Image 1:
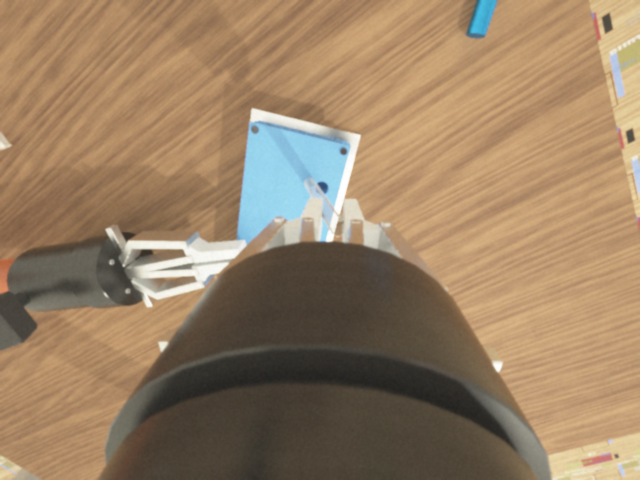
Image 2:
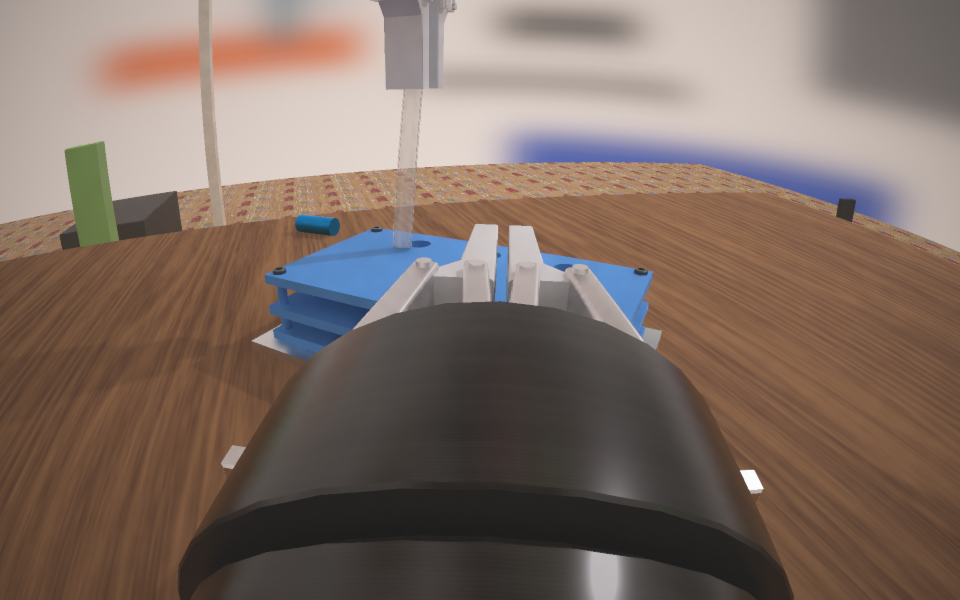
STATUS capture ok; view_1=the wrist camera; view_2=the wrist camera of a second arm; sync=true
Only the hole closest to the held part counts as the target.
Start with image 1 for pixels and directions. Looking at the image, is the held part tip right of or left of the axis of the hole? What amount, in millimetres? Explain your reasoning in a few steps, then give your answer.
Tip at (309, 182), hole at (321, 188)
Gap along the axis ≈ 1.3 mm
Pushed straight in, it lands at (309, 182)
Its miss has a component of 12.2 px left
Scale that way ≈ 1.05 px/mm
Offset = 12.2 / 1.05 = 11.6 mm
Answer: left, 11.6 mm

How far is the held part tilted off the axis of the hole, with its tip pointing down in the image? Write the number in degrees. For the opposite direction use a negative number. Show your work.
Tip at (309, 182)
50 mm back along its center line: (319, 198)
If it were straight, that would be at (303, 197)
The difference has a component of 0.4 px down in the image
At about 1.23 px/mm, that's 0.4 / 1.23 = 0.3 mm
Its tail end leans asin(0.3 / 50) = 0° that way
Answer: 0

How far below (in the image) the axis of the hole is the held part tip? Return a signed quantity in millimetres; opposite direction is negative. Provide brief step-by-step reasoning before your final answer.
Tip at (309, 182), hole at (321, 188)
Gap along the axis ≈ 1.3 mm
Pushed straight in, it lands at (309, 182)
Its miss has a component of 5.7 px up in the image
Scale that way ≈ 1.04 px/mm
Offset = 5.7 / 1.04 = 5.5 mm
Answer: -5.5

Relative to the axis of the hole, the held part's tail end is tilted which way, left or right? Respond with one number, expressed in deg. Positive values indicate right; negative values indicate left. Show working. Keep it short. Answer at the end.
Tip at (309, 182)
50 mm back along its center line: (319, 198)
If it were straight, that would be at (303, 197)
The difference has a component of 15.0 px right
At about 1.27 px/mm, that's 15.0 / 1.27 = 11.8 mm
Its tail end leans asin(11.8 / 50) = 14° that way, so its tip points left
Answer: 14

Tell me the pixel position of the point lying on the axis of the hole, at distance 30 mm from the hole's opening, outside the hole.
(320, 197)

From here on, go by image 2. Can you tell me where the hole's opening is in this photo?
(419, 243)

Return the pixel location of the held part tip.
(402, 247)

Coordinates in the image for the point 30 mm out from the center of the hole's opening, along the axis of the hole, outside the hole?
(417, 190)

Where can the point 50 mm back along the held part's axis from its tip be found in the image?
(408, 153)

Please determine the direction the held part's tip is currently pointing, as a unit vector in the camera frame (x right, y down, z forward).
[-0.07, 0.98, 0.17]

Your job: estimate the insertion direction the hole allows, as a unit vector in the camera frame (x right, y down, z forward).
[-0.01, 0.92, 0.40]

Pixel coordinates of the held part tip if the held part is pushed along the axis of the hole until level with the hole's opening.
(402, 249)

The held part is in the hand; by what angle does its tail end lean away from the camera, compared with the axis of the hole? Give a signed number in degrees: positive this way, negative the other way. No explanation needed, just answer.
13

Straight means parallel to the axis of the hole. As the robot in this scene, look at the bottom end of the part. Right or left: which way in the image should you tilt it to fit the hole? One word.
right

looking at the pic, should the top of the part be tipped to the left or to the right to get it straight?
left

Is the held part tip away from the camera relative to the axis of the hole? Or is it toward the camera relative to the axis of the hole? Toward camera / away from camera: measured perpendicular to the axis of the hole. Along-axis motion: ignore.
toward

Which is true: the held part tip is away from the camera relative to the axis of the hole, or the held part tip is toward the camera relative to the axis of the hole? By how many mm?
toward, 8.9 mm
